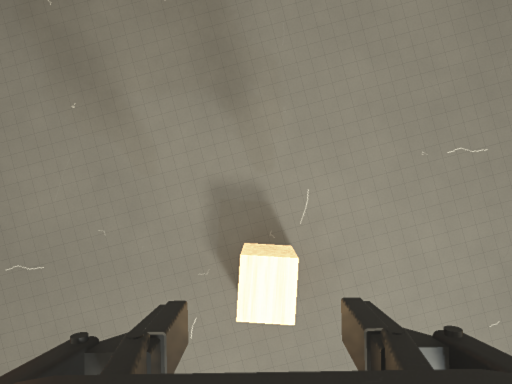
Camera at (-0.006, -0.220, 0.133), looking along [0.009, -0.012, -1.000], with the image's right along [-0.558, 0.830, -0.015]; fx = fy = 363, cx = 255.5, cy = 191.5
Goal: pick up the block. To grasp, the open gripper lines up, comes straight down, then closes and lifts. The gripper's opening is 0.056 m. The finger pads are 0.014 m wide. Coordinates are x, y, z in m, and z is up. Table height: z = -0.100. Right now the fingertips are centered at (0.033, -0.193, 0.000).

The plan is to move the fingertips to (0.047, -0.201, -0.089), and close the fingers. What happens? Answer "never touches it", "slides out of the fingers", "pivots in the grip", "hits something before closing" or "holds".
hits something before closing

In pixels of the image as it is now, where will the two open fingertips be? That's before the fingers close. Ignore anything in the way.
(194, 281) and (285, 279)

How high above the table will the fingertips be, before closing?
0.011 m

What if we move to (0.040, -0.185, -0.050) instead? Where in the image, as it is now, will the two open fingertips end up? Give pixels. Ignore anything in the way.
(212, 306) and (323, 304)

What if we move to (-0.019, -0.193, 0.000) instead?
(266, 206) and (420, 202)

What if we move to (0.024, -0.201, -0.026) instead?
(194, 273) and (322, 271)
